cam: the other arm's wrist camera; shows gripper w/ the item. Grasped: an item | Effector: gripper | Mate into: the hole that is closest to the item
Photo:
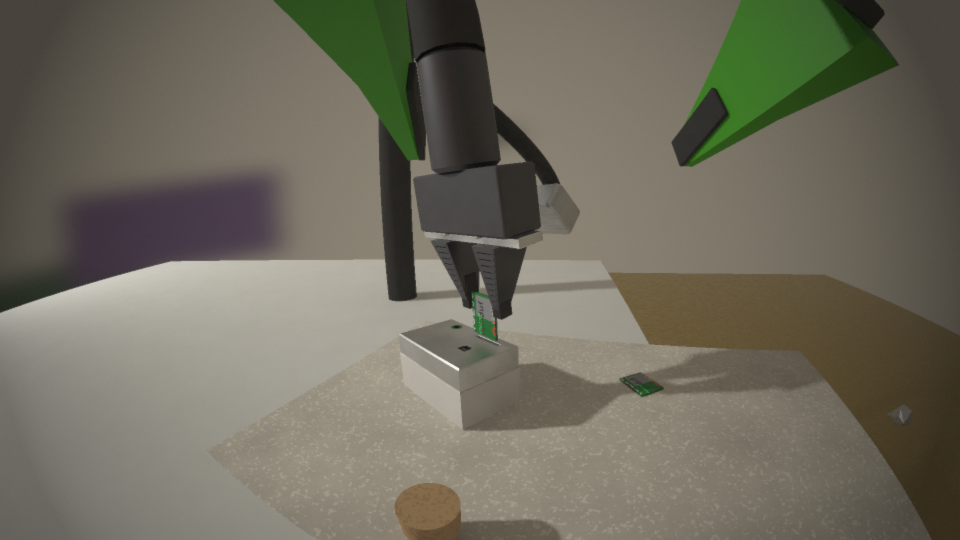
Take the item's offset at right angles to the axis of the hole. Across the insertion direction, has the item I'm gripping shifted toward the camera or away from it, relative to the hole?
It has shifted toward the camera.
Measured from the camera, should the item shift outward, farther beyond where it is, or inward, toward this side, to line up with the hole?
Outward
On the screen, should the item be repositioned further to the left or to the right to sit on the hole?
It should be repositioned further to the right.
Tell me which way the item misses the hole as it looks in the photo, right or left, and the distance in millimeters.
Left, 1.2 millimeters
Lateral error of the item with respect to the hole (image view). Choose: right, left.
Left
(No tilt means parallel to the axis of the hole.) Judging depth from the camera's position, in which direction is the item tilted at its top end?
Toward the camera's position
